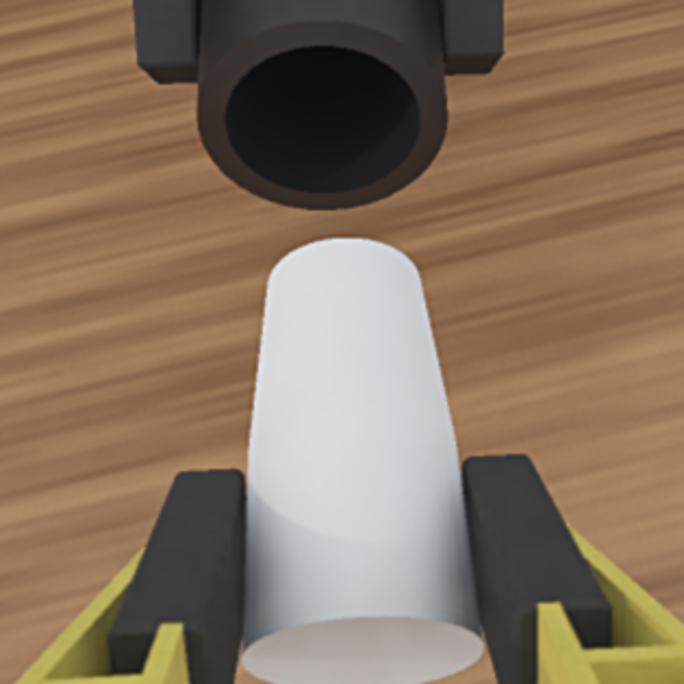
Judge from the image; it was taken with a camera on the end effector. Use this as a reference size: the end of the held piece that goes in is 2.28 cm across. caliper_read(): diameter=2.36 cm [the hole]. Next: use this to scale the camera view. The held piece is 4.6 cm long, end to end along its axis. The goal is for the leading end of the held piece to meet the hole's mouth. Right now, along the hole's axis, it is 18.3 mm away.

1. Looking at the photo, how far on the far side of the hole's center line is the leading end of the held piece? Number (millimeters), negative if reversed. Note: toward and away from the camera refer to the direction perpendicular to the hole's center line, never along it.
8.0
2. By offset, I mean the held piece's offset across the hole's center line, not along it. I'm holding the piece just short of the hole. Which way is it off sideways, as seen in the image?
Right.
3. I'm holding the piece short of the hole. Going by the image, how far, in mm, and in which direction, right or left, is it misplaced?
2.0 mm, right
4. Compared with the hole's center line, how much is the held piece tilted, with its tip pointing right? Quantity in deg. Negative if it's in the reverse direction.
-1
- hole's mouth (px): (323, 125)
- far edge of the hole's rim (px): (325, 193)
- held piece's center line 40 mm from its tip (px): (360, 603)
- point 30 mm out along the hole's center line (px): (328, 330)
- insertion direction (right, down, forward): [-0.04, -0.89, 0.46]
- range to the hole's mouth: 13.4 cm
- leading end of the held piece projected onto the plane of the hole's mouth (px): (340, 172)
